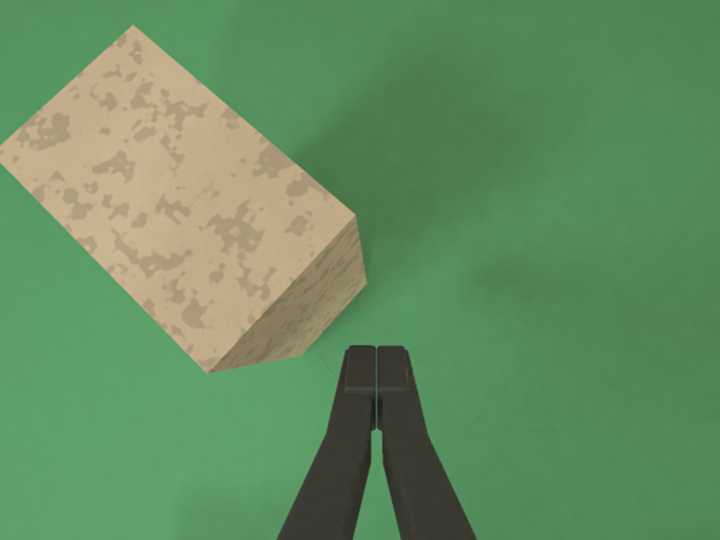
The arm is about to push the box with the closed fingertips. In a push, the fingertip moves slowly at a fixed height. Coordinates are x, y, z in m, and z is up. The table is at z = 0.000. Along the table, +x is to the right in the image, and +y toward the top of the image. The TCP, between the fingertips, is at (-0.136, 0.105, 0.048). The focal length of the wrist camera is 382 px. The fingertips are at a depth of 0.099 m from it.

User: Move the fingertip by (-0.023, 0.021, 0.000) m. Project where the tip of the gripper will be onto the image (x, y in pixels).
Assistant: (291, 285)

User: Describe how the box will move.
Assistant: It slides along with almost no turn.
